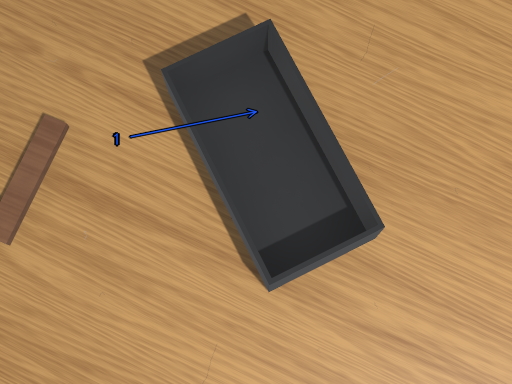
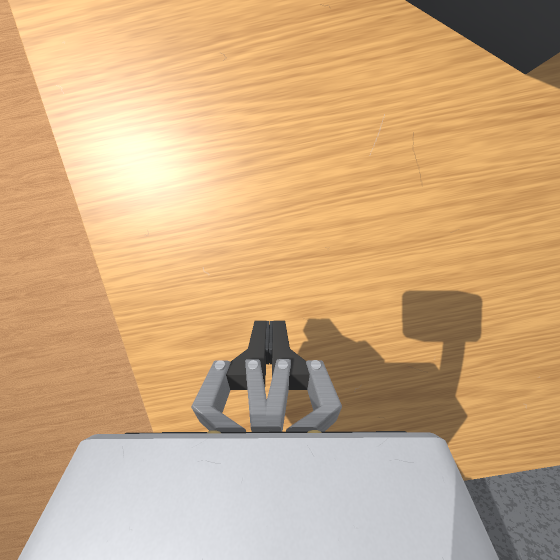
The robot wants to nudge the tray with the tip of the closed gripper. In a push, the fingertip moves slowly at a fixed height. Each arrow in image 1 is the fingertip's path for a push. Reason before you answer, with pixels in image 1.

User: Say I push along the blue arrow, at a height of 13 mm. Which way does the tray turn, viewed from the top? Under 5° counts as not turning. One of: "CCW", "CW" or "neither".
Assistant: Center of mass: (269, 157)
Path: (130, 136) to (256, 111)
Looking along the push, its line passes 45 mm left of the center of mass.
Pushing on the left turns it clockwise.
Answer: CW
